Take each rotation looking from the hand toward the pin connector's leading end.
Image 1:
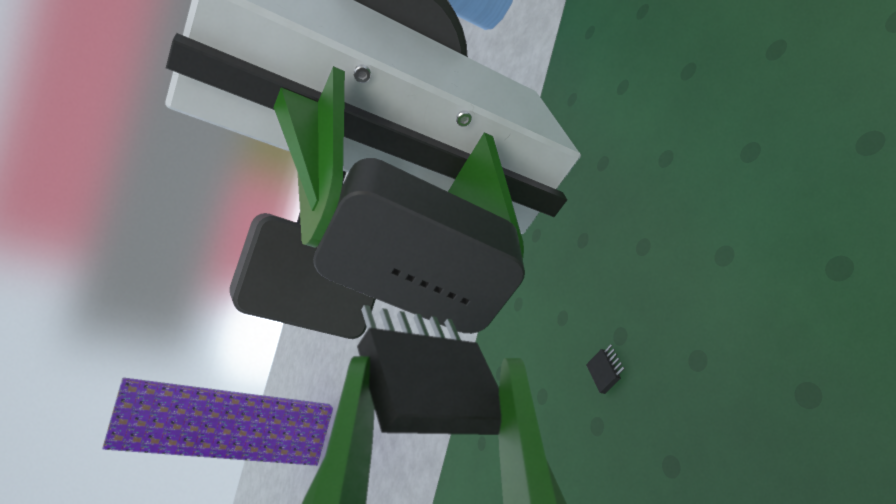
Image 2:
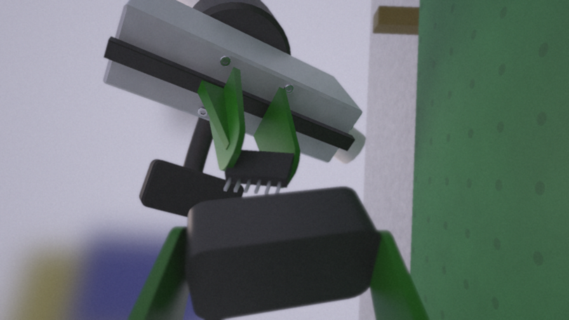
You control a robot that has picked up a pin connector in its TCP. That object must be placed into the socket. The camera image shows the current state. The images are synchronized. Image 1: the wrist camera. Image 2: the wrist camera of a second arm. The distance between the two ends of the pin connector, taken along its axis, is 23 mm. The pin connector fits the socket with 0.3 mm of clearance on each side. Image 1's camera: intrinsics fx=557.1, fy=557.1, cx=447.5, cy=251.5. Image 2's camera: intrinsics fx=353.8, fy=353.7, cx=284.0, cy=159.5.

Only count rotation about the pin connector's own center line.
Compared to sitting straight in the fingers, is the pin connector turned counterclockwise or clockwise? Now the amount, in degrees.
Clockwise, 31 degrees
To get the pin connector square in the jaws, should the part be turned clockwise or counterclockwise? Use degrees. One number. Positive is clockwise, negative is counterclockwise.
-31
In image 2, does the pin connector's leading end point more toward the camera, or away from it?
Toward
